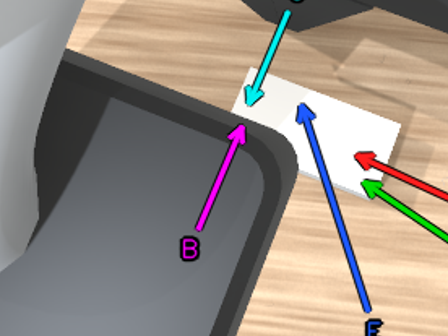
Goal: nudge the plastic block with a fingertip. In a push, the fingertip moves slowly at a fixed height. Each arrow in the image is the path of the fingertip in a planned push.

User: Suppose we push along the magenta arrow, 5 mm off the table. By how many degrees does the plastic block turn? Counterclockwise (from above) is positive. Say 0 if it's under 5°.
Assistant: -21
